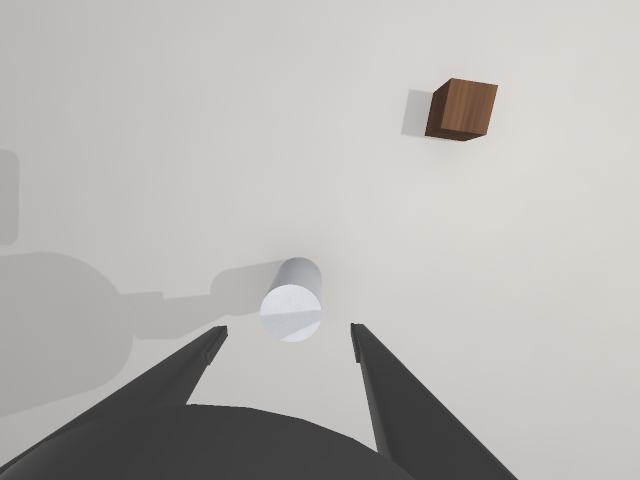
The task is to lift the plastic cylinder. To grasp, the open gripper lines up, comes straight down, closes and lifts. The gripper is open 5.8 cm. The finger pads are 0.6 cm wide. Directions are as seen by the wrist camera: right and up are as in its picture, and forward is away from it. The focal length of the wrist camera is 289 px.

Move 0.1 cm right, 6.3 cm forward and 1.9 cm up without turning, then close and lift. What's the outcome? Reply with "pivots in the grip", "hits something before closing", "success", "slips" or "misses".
success

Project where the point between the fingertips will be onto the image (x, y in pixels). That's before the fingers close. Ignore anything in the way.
(299, 273)

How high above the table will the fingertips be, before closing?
1.8 cm

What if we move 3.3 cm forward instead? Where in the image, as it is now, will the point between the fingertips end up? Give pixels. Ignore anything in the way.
(295, 311)

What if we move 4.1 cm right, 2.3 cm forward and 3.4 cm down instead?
(368, 377)
